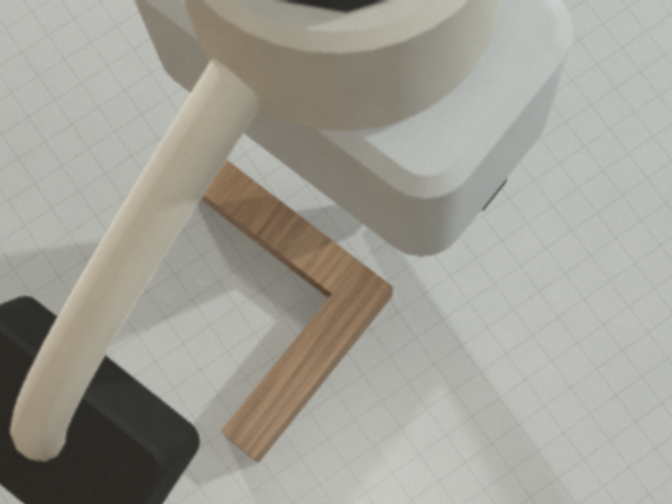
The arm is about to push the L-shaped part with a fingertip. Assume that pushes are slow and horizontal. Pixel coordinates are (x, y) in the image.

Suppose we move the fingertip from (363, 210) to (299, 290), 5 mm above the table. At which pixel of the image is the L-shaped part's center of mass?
(291, 297)

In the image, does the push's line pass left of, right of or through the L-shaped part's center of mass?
Through it

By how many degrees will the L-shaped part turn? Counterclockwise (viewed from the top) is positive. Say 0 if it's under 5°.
0
